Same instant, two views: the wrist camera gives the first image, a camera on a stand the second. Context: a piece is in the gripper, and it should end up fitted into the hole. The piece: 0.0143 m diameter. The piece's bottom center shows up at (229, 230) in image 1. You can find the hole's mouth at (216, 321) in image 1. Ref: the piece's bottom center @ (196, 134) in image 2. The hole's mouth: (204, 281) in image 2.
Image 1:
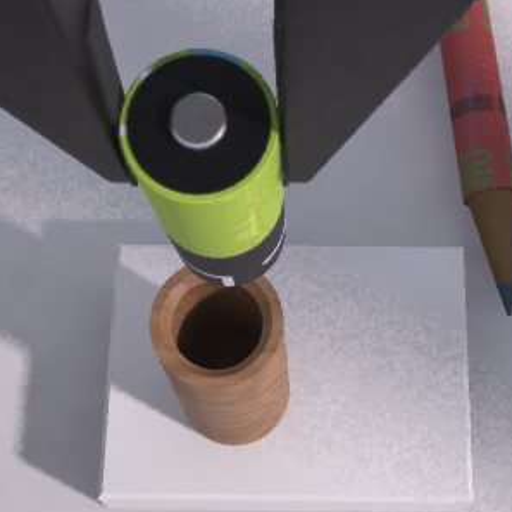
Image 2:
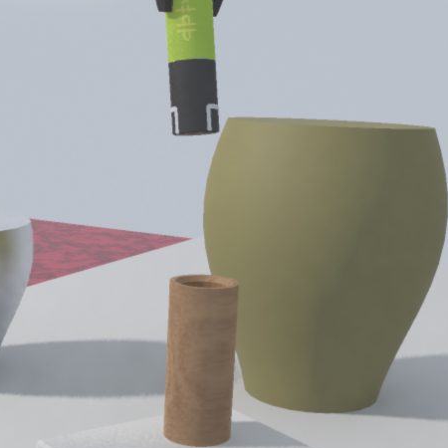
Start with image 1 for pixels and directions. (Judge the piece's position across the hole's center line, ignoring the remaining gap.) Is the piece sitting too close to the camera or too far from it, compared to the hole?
Too close

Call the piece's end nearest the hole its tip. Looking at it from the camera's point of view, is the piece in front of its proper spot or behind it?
front

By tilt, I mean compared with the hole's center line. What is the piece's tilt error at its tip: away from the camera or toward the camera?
The tip is off by 9° away from the camera.

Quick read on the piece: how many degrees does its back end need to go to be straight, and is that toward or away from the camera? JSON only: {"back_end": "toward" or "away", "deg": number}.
{"back_end": "away", "deg": 9}

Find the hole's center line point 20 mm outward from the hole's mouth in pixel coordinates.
(206, 284)

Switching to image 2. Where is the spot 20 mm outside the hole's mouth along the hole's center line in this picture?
(207, 218)

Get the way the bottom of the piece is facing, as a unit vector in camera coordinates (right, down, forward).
[0.06, 1.00, 0.07]

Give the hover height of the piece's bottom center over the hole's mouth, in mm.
46 mm

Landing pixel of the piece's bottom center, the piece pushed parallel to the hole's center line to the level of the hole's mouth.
(189, 282)

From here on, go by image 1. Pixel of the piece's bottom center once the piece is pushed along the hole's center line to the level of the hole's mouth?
(248, 326)
